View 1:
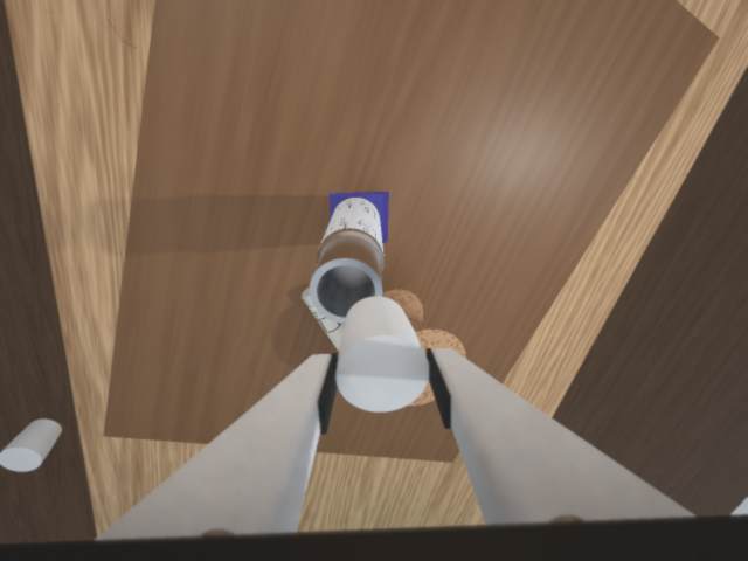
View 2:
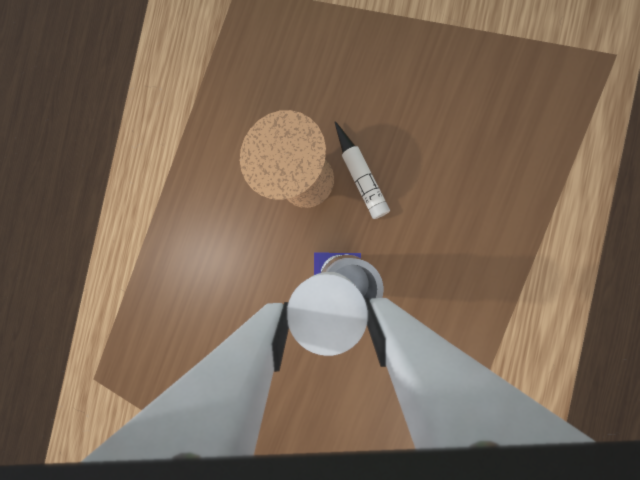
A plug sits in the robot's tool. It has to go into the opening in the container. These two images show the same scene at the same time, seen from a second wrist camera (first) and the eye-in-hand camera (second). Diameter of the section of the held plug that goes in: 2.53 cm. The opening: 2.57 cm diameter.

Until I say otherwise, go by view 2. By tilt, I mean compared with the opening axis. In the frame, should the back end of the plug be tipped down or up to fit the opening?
up
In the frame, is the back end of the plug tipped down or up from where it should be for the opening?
down
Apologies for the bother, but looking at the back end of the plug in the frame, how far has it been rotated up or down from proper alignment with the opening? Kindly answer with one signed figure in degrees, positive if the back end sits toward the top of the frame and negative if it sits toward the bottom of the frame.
-2.7°
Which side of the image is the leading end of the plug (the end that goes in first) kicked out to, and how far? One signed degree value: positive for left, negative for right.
-3.2°
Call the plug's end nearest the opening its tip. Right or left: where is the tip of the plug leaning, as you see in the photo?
right
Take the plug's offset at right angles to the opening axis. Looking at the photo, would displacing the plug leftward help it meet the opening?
No
